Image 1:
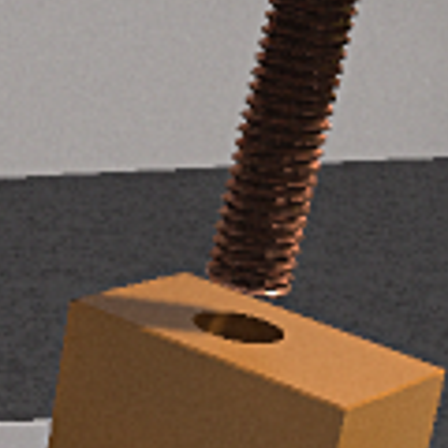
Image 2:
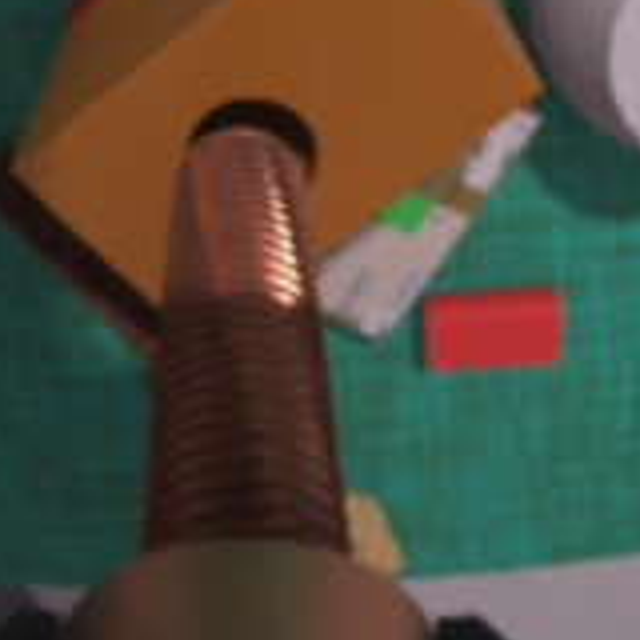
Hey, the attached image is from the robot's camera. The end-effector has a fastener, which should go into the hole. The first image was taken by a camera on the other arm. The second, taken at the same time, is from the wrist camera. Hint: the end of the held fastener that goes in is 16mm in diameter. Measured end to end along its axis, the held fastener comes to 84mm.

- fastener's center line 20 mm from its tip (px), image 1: [272, 175]
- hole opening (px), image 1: [238, 327]
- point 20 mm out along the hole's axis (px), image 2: [251, 242]
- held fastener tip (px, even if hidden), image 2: [239, 185]
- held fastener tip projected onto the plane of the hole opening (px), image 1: [239, 324]
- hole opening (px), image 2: [252, 157]
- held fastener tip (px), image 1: [247, 282]
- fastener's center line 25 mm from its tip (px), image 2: [240, 298]
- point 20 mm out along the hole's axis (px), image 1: [258, 220]
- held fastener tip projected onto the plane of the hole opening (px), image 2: [240, 154]
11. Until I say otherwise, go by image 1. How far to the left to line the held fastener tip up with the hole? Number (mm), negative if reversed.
0.0
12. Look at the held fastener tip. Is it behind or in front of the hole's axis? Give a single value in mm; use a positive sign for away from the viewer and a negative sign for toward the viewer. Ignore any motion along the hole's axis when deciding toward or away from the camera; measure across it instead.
1.5
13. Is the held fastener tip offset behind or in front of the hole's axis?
behind
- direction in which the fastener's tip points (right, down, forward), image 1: [-0.23, 0.93, 0.29]
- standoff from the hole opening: 8.0 mm
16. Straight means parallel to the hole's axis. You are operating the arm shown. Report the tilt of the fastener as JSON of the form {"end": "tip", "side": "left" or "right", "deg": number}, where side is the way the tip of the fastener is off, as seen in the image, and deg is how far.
{"end": "tip", "side": "left", "deg": 2}
